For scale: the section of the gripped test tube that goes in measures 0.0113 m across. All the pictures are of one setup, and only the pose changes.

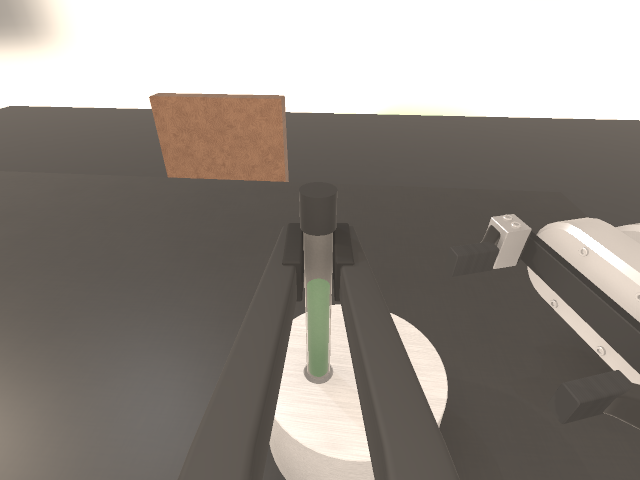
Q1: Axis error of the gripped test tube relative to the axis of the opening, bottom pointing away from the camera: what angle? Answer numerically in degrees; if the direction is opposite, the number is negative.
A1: 0
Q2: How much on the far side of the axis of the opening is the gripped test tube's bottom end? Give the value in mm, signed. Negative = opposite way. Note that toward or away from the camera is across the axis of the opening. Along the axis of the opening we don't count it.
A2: 0.0
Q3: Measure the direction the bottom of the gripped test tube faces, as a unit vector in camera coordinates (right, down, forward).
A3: [0.00, 0.85, 0.53]

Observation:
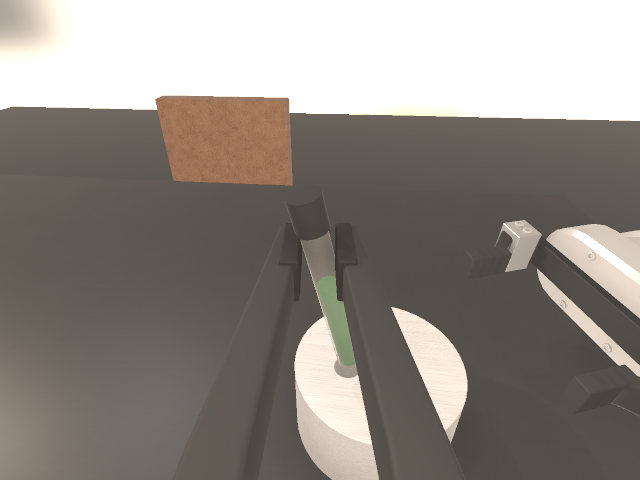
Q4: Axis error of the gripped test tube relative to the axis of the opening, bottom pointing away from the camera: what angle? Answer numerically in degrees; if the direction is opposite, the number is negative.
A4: 6
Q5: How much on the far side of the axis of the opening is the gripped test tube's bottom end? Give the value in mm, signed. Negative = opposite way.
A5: -5.8
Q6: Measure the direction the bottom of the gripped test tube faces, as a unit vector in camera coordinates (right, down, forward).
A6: [0.21, 0.78, 0.58]

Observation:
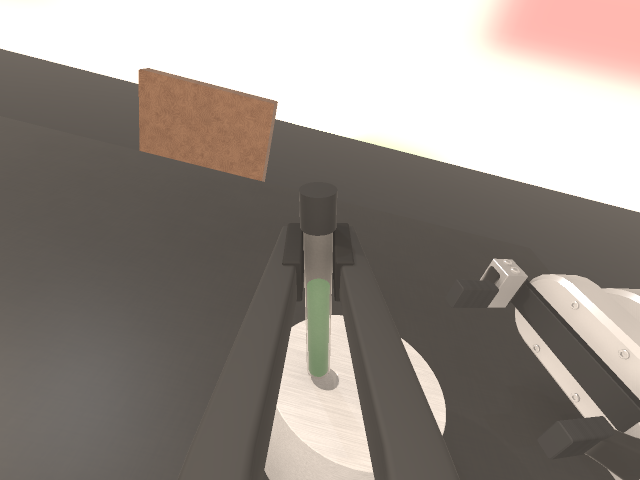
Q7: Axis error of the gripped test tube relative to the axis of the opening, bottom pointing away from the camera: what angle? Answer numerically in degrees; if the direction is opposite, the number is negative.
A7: 6
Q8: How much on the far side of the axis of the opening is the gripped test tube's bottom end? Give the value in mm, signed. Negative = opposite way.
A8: 0.0
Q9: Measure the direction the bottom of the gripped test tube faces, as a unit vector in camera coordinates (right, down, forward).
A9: [0.00, 0.85, 0.53]
